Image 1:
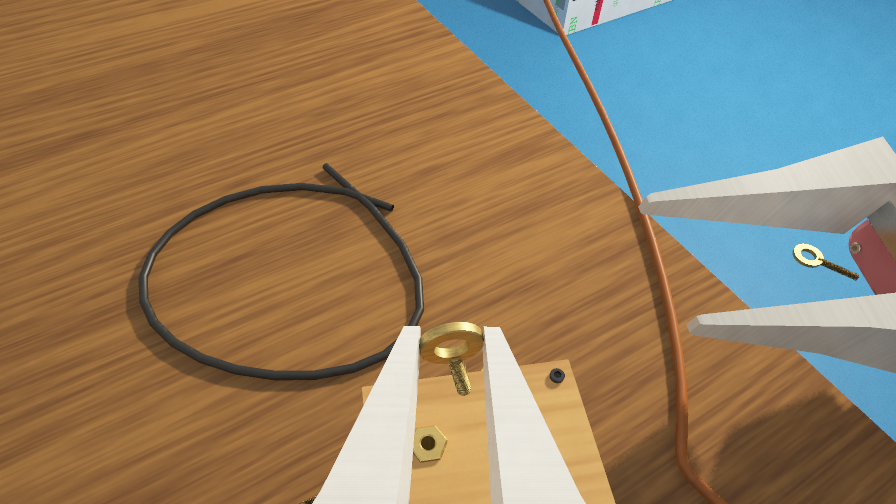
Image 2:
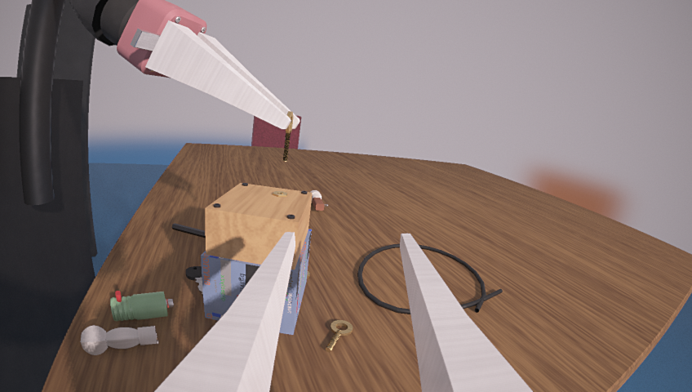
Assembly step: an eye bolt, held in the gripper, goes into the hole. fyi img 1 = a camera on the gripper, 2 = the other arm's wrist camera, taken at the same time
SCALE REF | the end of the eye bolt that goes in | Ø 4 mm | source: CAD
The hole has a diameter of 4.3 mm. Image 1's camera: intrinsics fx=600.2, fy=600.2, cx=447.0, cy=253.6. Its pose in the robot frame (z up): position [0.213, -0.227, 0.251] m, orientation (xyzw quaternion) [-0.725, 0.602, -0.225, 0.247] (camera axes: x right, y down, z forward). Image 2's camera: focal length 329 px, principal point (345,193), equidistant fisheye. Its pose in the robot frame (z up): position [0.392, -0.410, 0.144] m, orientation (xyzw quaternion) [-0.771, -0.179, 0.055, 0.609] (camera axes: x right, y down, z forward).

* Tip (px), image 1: (464,389)
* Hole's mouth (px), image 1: (428,442)
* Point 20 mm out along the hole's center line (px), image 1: (428,413)
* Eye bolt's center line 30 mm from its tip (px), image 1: (449,335)
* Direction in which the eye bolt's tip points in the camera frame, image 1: [0.13, 0.58, 0.80]
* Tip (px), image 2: (285,161)
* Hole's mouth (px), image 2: (280,192)
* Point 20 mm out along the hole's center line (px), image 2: (282,165)
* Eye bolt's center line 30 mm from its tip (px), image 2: (290,116)
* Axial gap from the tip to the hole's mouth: 24.9 mm
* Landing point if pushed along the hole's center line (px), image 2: (281,197)
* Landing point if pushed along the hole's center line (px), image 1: (459,427)

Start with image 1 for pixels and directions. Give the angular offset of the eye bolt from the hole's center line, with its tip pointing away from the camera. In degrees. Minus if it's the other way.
3.6

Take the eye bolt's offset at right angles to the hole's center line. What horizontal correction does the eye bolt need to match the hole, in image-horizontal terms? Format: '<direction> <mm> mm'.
left 9.0 mm

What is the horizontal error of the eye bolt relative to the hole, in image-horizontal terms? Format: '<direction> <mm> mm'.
right 9.0 mm

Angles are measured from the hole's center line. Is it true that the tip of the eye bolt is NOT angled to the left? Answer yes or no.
yes

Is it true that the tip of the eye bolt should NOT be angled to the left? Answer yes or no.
no

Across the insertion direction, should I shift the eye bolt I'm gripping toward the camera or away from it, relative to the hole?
I should shift it toward the camera.

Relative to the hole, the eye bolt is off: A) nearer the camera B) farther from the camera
B
